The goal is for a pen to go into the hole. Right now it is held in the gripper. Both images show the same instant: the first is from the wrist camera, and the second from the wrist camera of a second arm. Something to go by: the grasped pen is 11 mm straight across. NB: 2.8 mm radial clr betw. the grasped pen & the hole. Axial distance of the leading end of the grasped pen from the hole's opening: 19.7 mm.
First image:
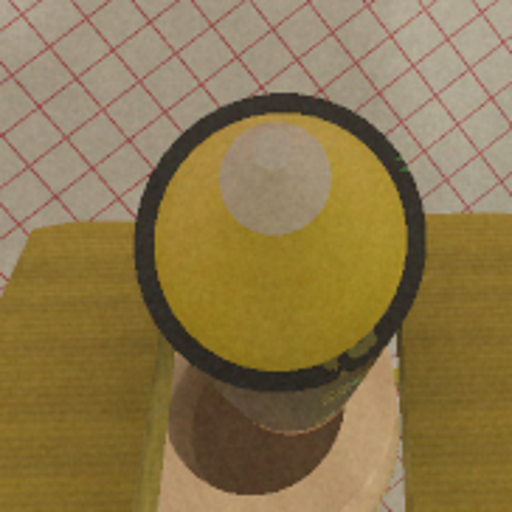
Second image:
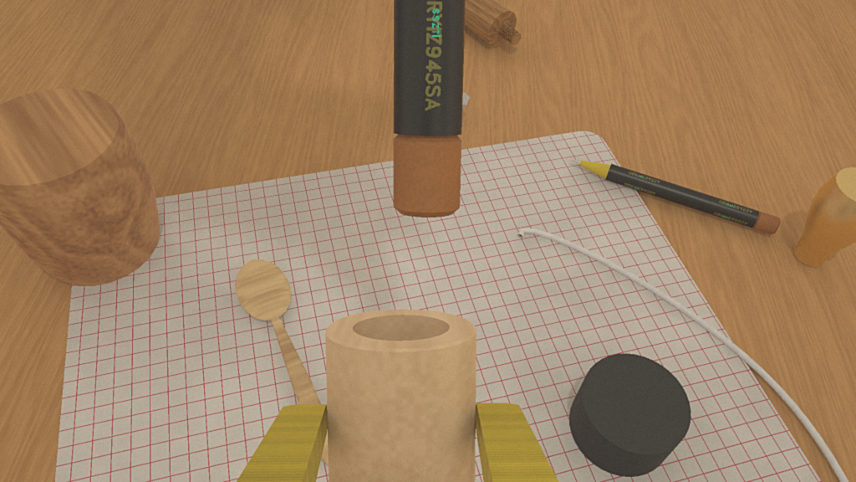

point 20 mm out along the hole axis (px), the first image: [236, 371]
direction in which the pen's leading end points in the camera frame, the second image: [-0.01, 0.97, 0.23]
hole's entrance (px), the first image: [254, 399]
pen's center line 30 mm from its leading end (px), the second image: [429, 20]
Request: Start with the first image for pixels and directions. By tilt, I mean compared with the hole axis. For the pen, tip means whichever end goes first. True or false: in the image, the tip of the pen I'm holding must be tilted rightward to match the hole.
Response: True
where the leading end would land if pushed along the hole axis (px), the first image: [303, 392]
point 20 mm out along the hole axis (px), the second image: [400, 209]
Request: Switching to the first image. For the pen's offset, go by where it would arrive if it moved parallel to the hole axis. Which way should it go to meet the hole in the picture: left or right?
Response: Left
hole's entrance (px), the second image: [401, 326]
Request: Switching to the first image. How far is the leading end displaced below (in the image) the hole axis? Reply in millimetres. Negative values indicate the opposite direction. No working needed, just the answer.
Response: -0.6
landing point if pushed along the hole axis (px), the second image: [426, 328]
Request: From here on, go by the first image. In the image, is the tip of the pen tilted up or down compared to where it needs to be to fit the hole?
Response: up
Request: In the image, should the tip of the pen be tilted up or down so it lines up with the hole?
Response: down
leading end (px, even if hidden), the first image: [291, 364]
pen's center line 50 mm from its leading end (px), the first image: [288, 327]
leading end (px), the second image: [426, 212]
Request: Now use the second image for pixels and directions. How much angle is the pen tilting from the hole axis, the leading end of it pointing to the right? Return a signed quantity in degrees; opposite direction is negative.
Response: -1
